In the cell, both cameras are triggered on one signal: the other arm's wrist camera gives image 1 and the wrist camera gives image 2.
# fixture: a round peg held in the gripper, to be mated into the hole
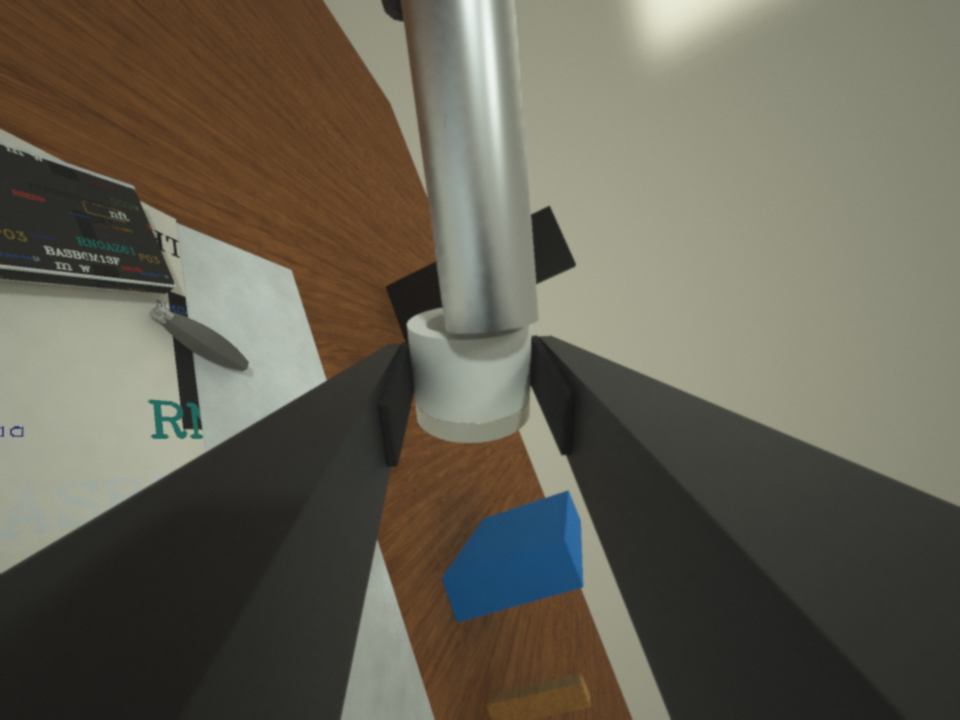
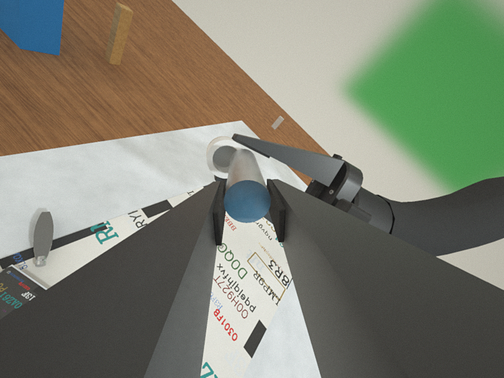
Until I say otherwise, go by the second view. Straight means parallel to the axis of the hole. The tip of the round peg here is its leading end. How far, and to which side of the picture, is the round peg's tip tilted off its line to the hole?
9° to the right

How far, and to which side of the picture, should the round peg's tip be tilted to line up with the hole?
9° to the left

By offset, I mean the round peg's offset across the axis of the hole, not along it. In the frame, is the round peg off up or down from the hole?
down

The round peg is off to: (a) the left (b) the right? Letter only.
b

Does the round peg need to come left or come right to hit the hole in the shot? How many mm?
Left, 15.1 mm

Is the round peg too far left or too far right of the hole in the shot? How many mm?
Right, 15.1 mm
